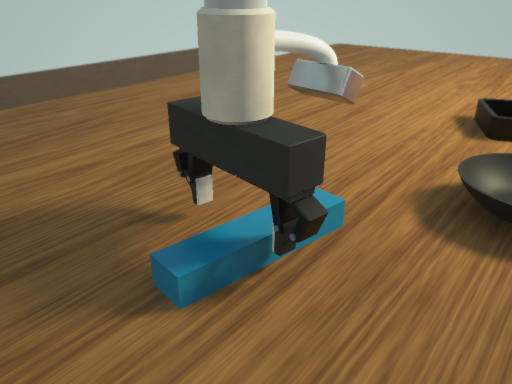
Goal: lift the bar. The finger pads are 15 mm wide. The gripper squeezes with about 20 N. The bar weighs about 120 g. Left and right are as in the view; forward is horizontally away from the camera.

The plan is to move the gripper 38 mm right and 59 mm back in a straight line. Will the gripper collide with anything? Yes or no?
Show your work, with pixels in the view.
Path of the gripper's tip: (239, 223) to (293, 267)
Height above the table: 15 mm to 15 mm
After 53 mm, a finger hits the bar at (244, 215).
Answer: Yes
